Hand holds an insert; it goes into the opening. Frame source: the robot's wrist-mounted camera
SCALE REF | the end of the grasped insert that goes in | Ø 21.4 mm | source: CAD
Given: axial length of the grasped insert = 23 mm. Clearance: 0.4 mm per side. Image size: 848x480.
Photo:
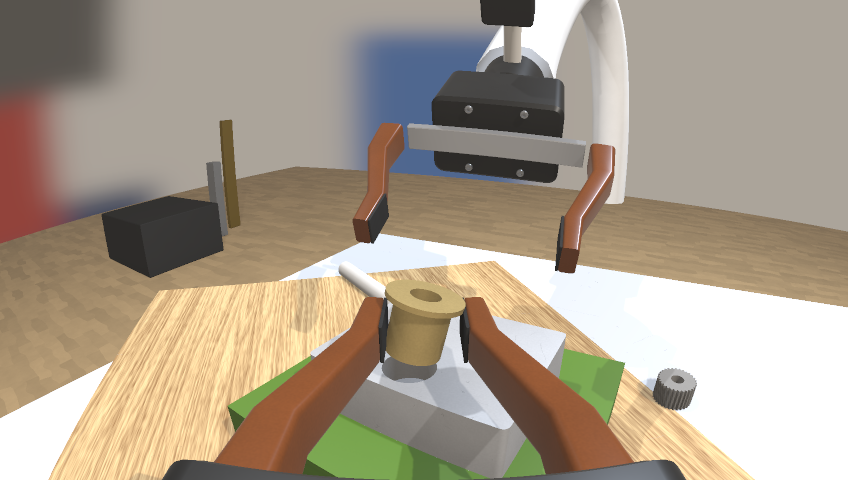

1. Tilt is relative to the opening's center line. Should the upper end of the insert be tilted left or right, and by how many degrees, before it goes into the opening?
Left, 13 degrees

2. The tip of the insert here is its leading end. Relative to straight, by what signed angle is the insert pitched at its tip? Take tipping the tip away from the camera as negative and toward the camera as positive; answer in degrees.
+3°

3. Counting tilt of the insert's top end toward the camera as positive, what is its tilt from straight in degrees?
-3°

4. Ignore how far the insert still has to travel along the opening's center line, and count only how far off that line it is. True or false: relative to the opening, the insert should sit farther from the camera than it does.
True

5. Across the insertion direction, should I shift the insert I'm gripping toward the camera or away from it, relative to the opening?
I should shift it away from the camera.
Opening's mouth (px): (409, 366)
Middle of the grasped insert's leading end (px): (412, 350)
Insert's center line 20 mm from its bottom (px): (424, 302)
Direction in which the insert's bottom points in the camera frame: [-0.22, 0.95, 0.23]
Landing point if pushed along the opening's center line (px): (412, 377)
